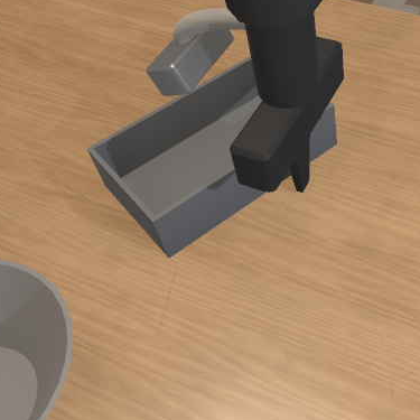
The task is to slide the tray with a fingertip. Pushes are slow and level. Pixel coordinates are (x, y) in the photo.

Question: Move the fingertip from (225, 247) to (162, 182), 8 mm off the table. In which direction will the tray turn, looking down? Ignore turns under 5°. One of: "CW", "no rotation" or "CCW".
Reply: CW
